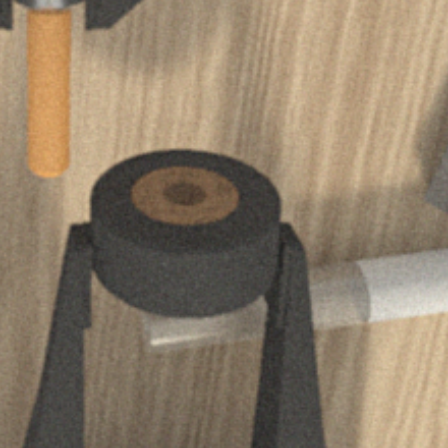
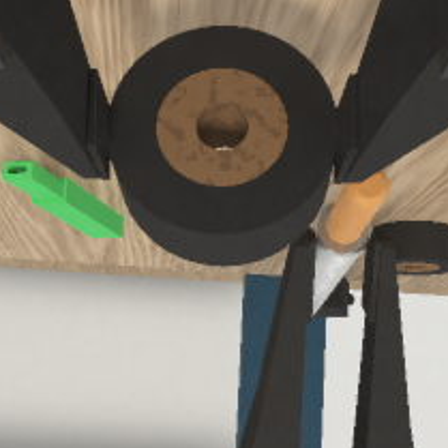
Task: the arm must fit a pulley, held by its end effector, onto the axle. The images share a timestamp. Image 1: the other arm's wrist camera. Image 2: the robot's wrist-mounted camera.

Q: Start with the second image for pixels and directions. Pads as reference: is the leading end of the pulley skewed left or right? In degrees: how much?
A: 2° right
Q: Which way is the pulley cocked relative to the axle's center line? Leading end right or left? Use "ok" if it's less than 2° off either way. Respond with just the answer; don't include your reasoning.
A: Right
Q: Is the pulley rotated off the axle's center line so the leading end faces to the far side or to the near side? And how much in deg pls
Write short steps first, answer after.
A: Leading end at (224, 168)
10 mm back along its center line: (222, 140)
If it were straight, that would be at (225, 148)
The difference has a component of 7.4 px to the far side
At about 6.21 px/mm, that's 7.4 / 6.21 = 1.2 mm
Its back end leans asin(1.2 / 10) = 7° that way, so its leading end points to the near side
Final answer: 7° to the near side
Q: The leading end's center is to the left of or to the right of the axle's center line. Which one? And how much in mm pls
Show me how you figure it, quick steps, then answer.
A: Leading end at (224, 168), axle at (369, 183)
Gap along the axis ≈ 4.7 mm
Pushed straight on, it lands at (224, 177)
Its miss has a component of 140.1 px left
Scale that way ≈ 5.83 px/mm
Offset = 140.1 / 5.83 = 24.0 mm
Final answer: 24.0 mm left
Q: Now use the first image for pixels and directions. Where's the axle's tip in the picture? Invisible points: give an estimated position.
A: (48, 171)
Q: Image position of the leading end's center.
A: (184, 193)
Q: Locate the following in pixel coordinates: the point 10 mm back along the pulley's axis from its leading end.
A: (182, 238)
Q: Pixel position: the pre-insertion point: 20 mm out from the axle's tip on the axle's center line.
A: (48, 268)
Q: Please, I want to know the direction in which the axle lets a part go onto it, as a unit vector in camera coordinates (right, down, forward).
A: [0.00, -0.93, -0.36]
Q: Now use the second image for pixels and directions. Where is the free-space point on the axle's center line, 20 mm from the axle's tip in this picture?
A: (392, 144)
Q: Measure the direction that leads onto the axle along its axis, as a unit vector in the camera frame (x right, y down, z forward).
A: [-0.03, 0.14, 0.99]
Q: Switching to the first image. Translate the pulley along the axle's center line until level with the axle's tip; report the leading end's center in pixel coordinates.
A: (186, 170)
